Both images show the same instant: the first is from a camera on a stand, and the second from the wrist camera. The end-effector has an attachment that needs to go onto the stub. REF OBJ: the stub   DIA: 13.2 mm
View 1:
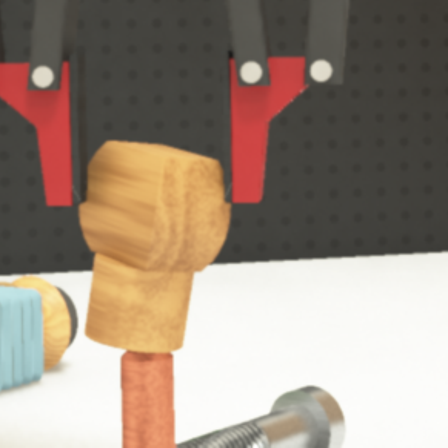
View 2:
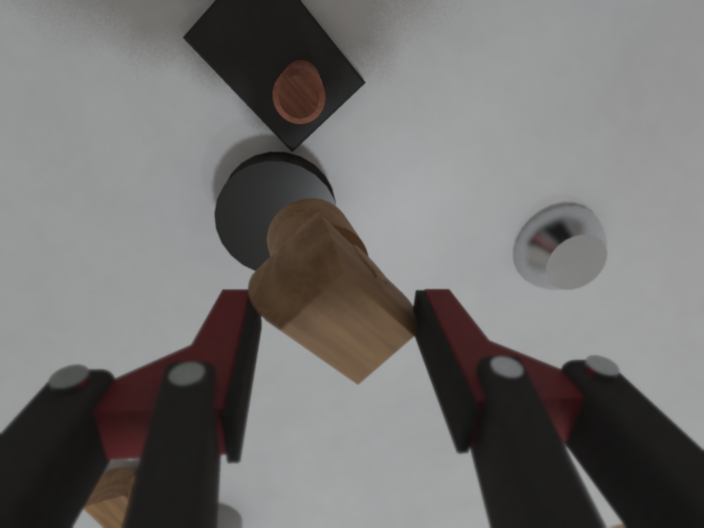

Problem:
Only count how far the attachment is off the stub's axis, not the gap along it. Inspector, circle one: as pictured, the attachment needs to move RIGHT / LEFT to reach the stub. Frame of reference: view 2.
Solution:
Left

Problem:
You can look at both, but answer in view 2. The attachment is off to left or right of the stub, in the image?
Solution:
Right

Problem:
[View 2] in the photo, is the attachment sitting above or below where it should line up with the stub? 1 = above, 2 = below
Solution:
2

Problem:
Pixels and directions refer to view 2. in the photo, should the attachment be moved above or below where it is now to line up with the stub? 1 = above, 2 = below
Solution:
1

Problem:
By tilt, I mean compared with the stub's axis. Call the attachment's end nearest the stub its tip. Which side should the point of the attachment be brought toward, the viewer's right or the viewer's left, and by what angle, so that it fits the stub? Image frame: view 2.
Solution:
The viewer's right, 10°

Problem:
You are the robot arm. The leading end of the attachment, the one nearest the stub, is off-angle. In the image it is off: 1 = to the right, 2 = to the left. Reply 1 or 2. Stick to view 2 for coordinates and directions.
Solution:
2

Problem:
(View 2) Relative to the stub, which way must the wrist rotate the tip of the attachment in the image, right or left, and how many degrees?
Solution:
Right, 10 degrees
